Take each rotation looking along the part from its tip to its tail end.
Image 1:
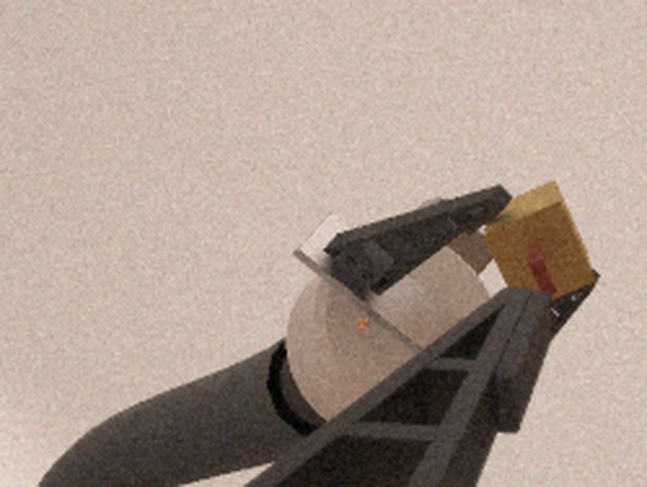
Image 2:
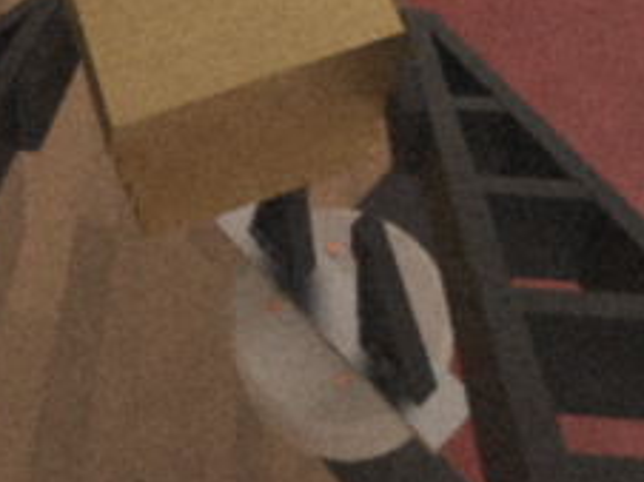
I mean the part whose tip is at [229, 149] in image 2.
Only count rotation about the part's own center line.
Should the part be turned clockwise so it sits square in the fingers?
No
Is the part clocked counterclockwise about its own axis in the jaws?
No
